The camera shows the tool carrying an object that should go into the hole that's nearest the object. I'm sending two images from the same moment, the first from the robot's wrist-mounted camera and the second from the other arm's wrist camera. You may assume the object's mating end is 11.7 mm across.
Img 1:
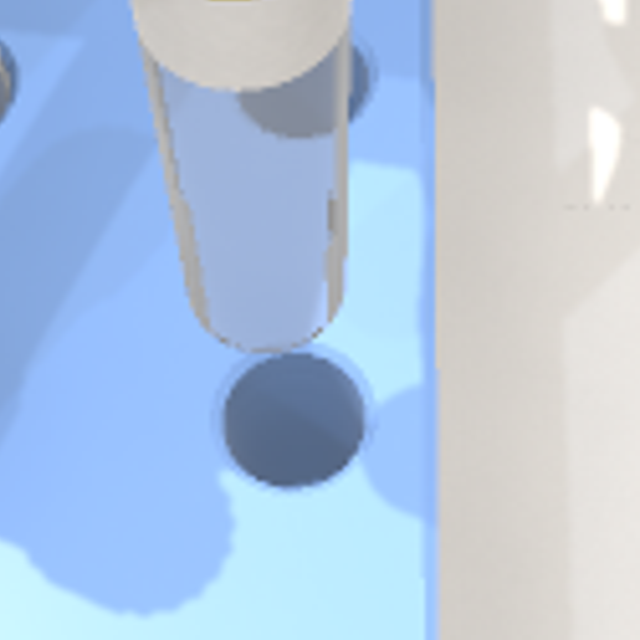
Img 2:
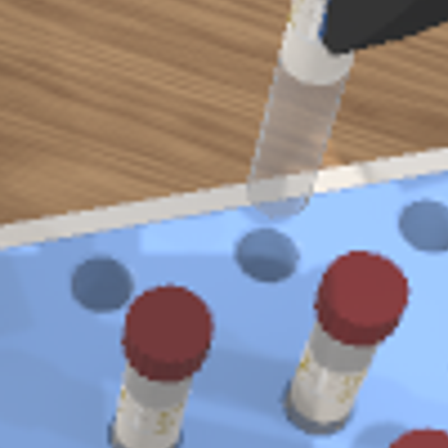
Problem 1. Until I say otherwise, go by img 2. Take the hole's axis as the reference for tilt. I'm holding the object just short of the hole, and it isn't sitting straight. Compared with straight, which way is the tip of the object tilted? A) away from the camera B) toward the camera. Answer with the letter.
B

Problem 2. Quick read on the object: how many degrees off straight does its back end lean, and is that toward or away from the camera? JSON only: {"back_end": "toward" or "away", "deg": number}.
{"back_end": "away", "deg": 3.2}

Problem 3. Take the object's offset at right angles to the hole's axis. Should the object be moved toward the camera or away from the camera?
away from the camera
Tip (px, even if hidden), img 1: (266, 284)
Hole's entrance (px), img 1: (293, 416)
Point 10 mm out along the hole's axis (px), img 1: (283, 371)
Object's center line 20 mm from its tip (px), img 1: (255, 157)
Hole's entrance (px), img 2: (268, 252)
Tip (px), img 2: (277, 194)
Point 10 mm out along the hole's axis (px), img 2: (276, 225)
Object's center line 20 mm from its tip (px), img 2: (296, 127)
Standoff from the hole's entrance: 22 mm
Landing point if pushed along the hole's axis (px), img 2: (259, 255)
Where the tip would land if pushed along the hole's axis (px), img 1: (289, 394)

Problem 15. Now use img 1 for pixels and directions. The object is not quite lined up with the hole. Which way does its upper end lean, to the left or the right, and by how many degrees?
To the right, 2.6°

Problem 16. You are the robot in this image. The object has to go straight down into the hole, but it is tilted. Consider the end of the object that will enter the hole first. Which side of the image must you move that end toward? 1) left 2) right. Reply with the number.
2
